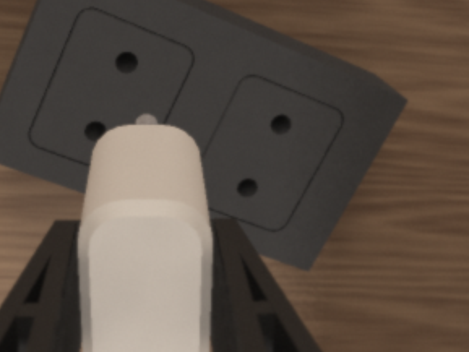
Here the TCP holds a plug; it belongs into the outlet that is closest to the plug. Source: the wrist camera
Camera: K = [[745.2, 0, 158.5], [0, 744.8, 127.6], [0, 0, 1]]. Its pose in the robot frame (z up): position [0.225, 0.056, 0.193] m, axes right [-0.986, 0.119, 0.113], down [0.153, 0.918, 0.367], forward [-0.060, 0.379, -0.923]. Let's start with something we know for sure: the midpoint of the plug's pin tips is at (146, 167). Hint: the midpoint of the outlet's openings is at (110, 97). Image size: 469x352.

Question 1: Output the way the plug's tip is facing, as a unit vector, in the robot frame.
[-0.10, 0.00, -0.99]

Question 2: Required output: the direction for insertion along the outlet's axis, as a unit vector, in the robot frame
[0.00, 0.00, -1.00]

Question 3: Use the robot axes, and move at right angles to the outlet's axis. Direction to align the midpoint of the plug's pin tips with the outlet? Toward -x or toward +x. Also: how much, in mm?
+x, 5 mm

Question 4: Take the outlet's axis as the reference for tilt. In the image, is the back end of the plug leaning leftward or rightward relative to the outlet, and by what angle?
Leftward, 6°

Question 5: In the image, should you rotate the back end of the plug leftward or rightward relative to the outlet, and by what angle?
Rightward, 6°

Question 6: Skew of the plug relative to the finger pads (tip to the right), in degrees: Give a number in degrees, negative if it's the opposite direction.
0

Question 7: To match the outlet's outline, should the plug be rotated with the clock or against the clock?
with

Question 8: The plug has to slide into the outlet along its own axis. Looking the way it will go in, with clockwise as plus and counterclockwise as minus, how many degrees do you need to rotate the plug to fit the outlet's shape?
+24°

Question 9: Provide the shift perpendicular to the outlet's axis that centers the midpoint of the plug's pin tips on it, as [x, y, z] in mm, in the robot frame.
[4.8, -3.1, 0.0]

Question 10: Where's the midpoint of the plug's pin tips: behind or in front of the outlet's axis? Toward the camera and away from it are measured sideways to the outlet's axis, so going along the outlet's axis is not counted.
Behind

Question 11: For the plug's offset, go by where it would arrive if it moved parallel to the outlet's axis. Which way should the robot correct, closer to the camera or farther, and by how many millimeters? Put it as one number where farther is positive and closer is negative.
-3 mm

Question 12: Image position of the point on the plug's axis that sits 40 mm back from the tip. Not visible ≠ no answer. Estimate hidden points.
(145, 283)

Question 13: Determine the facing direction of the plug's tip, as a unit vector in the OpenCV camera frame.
[-0.01, -0.38, 0.92]

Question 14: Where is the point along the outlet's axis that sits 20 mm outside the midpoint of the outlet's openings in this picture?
(115, 128)

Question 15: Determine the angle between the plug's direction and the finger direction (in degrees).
1°

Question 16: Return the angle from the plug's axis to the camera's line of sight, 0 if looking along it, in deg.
25°

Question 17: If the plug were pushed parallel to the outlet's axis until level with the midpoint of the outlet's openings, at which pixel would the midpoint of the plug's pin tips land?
(132, 106)
